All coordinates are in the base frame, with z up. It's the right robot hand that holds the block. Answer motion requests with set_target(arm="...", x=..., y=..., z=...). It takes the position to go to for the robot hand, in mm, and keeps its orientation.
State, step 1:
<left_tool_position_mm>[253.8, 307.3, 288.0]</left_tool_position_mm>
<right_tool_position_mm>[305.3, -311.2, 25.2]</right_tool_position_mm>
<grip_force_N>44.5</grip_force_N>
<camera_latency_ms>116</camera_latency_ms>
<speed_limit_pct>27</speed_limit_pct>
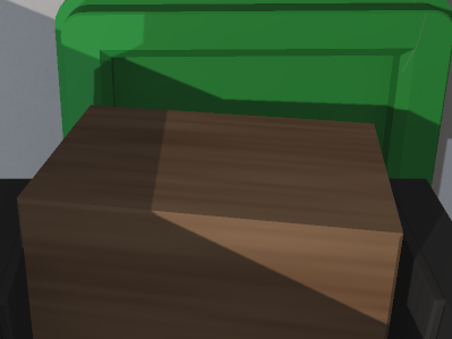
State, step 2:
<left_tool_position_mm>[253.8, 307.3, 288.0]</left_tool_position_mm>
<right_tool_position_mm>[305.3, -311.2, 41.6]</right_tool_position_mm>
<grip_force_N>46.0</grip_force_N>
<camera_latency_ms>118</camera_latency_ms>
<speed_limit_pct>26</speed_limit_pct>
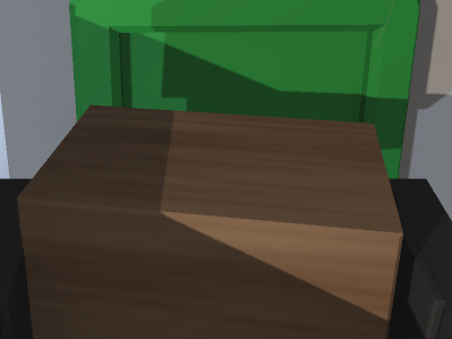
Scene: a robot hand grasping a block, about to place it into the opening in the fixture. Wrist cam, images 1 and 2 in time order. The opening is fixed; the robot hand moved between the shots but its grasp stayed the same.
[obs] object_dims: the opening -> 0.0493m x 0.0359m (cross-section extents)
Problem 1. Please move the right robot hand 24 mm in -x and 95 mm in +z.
set_target(arm="right", x=281.3, y=-311.2, z=136.6)
